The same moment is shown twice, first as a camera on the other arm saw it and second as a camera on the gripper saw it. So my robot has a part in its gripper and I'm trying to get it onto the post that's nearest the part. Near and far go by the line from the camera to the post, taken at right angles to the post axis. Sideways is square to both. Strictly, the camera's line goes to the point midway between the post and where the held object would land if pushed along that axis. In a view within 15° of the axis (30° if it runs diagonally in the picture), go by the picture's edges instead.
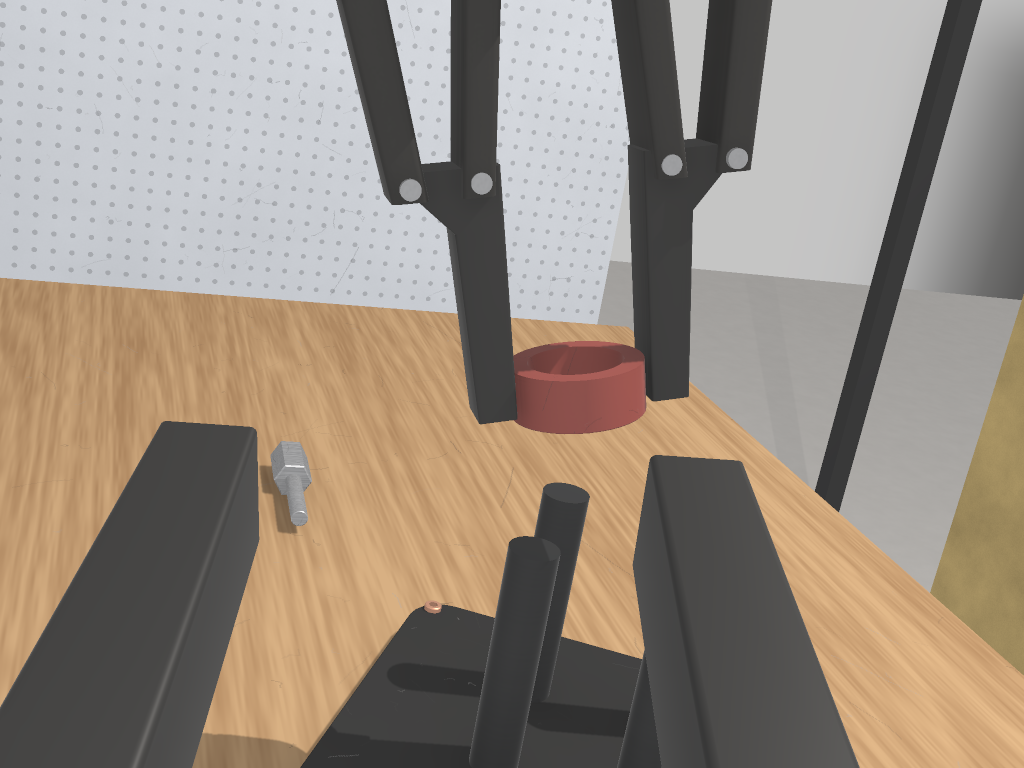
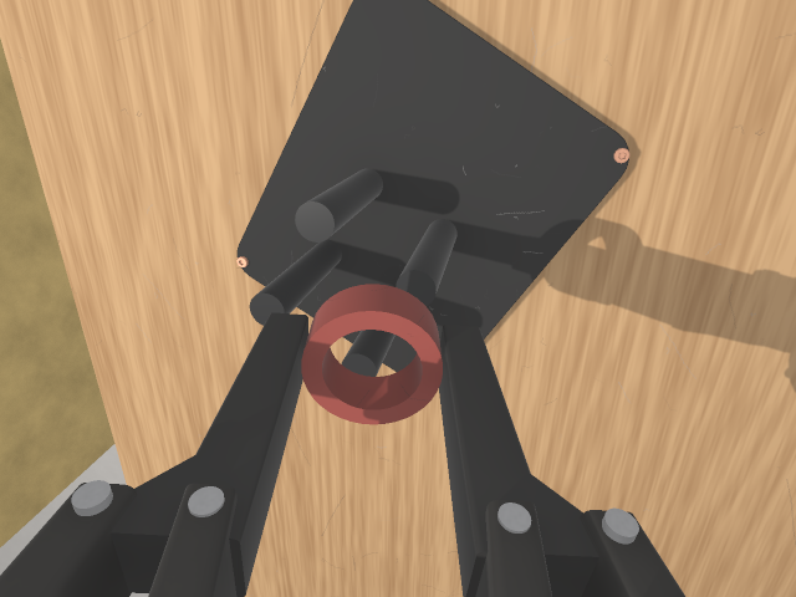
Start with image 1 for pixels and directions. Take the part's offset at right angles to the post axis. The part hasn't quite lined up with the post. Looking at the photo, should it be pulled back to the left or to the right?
It should be pulled back to the left.
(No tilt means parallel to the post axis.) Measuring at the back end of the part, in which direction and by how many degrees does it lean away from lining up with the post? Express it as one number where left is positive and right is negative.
+13°
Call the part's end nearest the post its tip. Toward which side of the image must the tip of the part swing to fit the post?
Left
